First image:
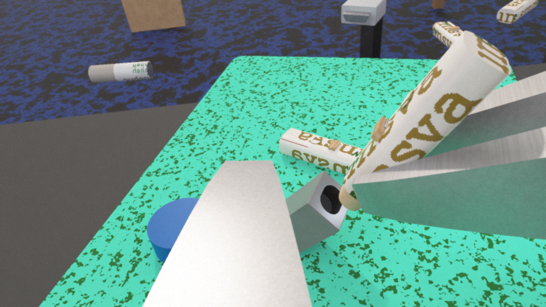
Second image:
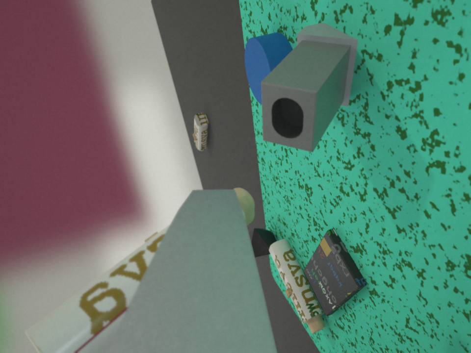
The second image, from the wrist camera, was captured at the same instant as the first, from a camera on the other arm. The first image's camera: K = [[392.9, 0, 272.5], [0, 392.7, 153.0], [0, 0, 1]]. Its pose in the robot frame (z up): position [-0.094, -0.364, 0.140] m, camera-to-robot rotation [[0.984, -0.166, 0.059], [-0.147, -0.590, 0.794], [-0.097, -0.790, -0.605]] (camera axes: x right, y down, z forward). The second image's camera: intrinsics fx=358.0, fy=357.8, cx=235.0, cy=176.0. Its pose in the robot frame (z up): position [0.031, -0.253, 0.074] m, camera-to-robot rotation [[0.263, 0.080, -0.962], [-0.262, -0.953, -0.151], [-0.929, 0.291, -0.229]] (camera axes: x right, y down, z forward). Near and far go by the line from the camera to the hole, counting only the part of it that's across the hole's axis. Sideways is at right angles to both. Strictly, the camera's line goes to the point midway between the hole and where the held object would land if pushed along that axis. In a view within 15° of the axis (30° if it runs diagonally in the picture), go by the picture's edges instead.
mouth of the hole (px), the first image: [331, 199]
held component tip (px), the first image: [350, 197]
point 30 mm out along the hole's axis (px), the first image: [387, 163]
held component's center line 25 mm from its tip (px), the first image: [398, 145]
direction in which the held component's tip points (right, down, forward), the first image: [-0.41, 0.65, 0.64]
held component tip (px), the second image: [243, 204]
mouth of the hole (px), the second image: [287, 118]
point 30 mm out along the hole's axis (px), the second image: [238, 183]
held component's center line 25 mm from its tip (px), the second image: [178, 259]
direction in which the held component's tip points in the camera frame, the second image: [0.63, -0.47, 0.62]
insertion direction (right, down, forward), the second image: [0.47, -0.60, 0.64]
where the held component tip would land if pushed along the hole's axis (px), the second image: [275, 159]
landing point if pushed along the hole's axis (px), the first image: [310, 222]

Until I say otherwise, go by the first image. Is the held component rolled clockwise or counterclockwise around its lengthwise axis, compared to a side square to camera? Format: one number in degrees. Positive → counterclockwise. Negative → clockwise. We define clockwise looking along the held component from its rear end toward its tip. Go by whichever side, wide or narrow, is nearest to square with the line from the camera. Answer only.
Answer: 15

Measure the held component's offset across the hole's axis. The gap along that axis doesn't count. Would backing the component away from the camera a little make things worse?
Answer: No

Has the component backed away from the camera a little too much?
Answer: No

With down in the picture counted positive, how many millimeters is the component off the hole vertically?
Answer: 3 mm
